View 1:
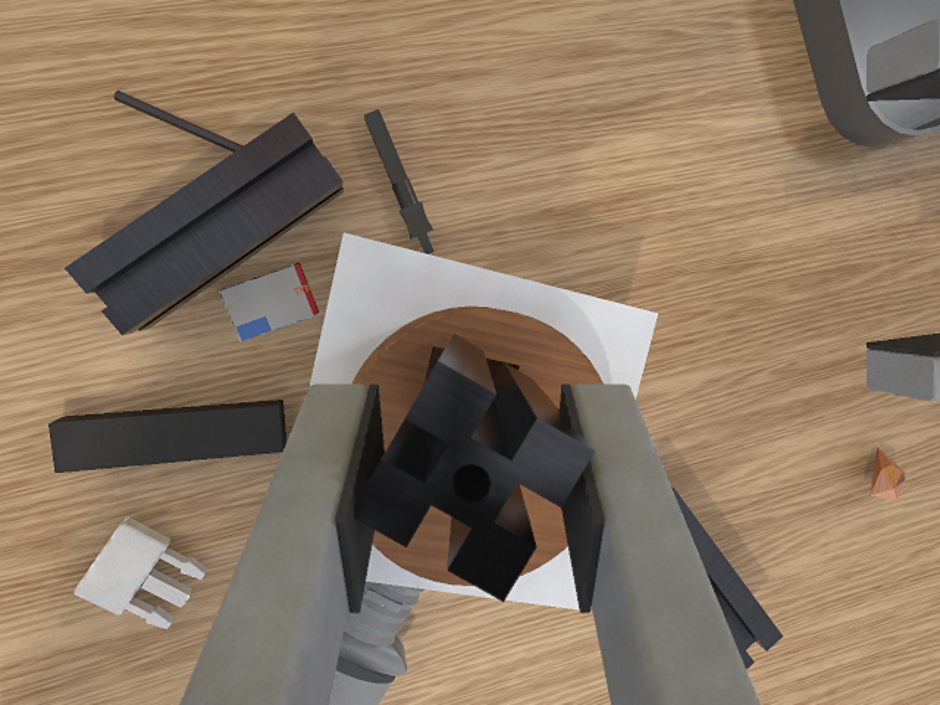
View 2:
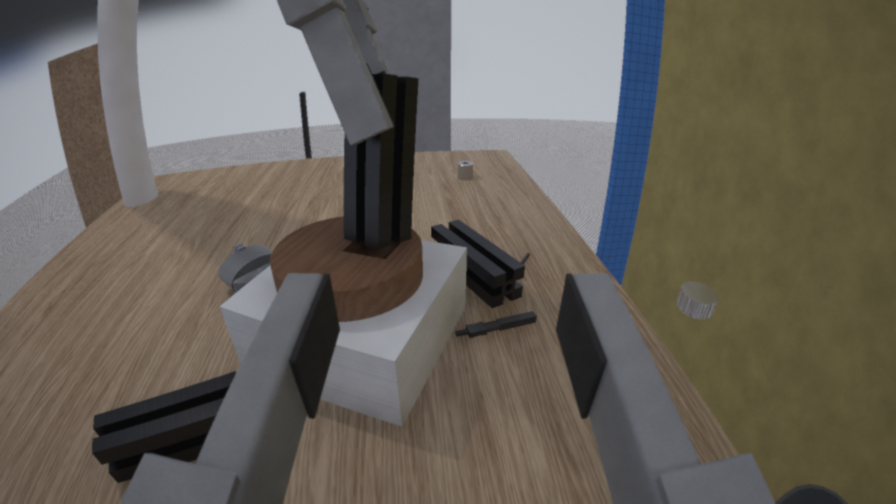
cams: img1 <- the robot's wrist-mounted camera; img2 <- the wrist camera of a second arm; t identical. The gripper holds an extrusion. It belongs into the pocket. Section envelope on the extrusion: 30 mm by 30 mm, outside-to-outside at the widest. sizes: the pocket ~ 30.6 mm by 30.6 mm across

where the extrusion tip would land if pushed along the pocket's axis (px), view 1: [468, 393]
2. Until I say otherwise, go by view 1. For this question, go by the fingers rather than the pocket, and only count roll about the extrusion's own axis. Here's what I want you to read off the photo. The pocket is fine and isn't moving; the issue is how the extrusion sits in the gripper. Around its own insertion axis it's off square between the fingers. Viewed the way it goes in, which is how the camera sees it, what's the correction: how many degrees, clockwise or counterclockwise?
30 degrees counterclockwise
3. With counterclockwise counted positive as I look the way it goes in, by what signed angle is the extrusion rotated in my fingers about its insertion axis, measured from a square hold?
-30°
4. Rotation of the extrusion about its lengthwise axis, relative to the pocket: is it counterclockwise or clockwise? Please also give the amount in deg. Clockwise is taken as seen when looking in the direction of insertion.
clockwise, 17°
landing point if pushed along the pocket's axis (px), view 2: [378, 244]
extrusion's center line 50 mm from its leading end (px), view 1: [470, 425]
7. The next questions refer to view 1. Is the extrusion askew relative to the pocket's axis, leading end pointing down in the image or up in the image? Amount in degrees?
down, 2°
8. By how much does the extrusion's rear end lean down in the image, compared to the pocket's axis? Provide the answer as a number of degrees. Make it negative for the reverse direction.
-2
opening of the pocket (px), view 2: [374, 243]
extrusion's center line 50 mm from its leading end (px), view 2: [379, 158]
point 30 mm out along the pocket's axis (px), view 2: [371, 199]
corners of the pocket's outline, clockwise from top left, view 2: [341, 251], [365, 230], [406, 236], [385, 259]
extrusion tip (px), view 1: [470, 395]
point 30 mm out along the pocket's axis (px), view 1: [485, 420]
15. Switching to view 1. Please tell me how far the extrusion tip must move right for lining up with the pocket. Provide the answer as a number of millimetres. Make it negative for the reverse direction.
-0.7
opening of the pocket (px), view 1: [466, 400]
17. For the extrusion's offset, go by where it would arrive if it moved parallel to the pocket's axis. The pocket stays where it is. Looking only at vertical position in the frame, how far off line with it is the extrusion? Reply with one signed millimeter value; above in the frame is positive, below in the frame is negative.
+2.3 mm
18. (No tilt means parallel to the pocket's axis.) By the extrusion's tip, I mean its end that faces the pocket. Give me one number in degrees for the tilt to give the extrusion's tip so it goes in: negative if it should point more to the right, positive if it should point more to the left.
+11°
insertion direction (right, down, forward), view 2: [0.00, 0.87, 0.49]
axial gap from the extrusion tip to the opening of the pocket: 3.9 mm
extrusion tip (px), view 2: [377, 238]
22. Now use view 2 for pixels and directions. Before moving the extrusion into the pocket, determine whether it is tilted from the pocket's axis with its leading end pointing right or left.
left
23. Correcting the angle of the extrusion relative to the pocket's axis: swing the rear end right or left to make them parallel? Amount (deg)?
left, 5°
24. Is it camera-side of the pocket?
Yes.
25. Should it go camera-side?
No.
